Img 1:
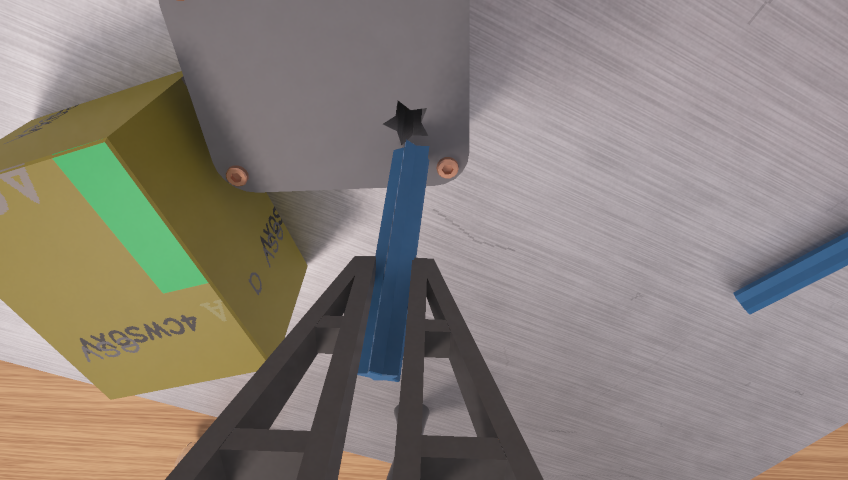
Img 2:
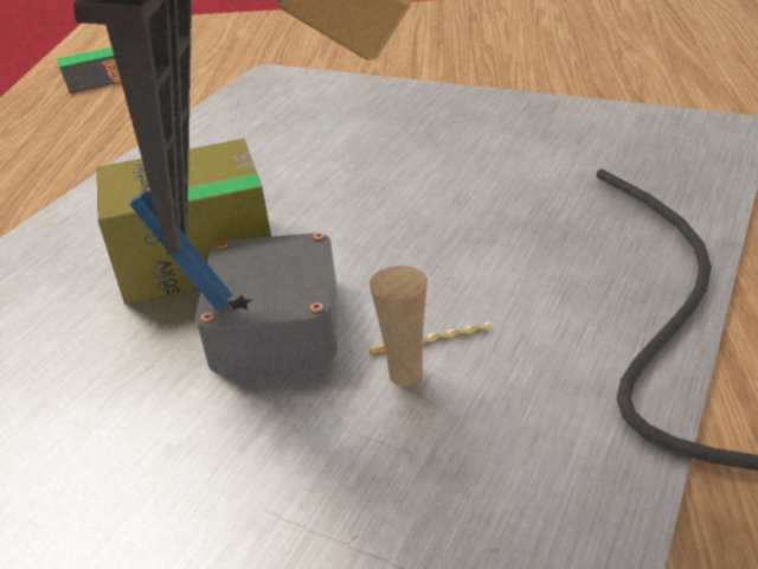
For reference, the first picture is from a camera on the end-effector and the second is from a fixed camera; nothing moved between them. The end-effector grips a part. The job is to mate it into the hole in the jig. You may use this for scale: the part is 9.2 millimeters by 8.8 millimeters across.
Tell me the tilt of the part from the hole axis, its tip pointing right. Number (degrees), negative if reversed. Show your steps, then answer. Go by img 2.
Tip at (223, 301)
50 mm back along its center line: (144, 205)
If it were straight, that would be at (198, 194)
The difference has a component of 55.8 px left
At about 2.7 px/mm, that's 55.8 / 2.7 = 20.7 mm
Its tail end leans asin(20.7 / 50) = 24° that way, so its tip points right
=> 24
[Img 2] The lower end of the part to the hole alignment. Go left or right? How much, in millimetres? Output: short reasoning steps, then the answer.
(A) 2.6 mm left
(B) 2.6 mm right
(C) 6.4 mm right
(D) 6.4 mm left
Tip at (223, 301), hole at (239, 303)
Gap along the axis ≈ 2.2 mm
Pushed straight in, it lands at (224, 306)
Its miss has a component of 15.9 px left
Scale that way ≈ 2.48 px/mm
Offset = 15.9 / 2.48 = 6.4 mm
=> C
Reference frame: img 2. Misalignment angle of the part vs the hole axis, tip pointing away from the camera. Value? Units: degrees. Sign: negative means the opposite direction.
-14
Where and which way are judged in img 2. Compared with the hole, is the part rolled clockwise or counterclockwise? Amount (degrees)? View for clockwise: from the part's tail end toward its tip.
Clockwise, 4°
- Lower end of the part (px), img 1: (413, 151)
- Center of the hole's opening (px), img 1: (407, 123)
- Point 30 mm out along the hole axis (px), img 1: (400, 186)
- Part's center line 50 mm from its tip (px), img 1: (382, 355)
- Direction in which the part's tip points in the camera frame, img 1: [0.11, -0.89, 0.44]
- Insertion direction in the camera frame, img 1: [0.02, -0.59, 0.80]
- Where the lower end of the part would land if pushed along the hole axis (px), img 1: (413, 147)
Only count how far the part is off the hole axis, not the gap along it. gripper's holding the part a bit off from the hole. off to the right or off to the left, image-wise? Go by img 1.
to the right
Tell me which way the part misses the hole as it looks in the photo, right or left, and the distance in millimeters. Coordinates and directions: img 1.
Right, 2.1 millimeters
